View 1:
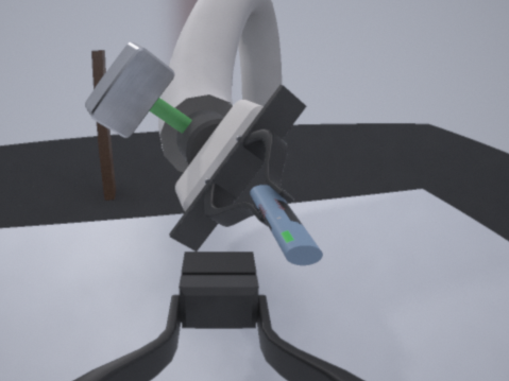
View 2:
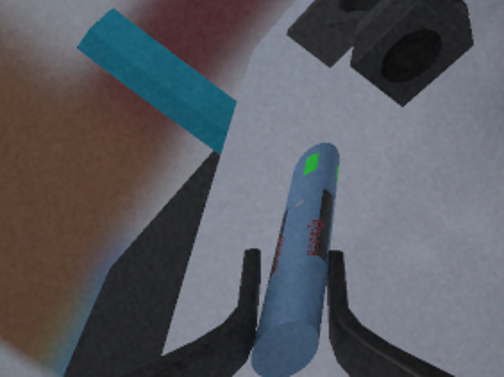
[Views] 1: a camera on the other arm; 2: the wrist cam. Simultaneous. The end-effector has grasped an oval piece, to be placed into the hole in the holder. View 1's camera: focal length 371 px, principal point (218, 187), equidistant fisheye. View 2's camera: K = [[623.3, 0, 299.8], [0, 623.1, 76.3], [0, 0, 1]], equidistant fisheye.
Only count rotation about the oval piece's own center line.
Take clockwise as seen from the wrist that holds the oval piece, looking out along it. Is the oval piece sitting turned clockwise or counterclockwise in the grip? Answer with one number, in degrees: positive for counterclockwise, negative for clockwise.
-25.9
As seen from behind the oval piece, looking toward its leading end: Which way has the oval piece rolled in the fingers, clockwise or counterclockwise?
Clockwise
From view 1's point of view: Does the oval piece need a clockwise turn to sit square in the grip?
Yes
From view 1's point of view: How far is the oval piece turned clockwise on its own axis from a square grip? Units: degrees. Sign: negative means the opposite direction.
-25.9
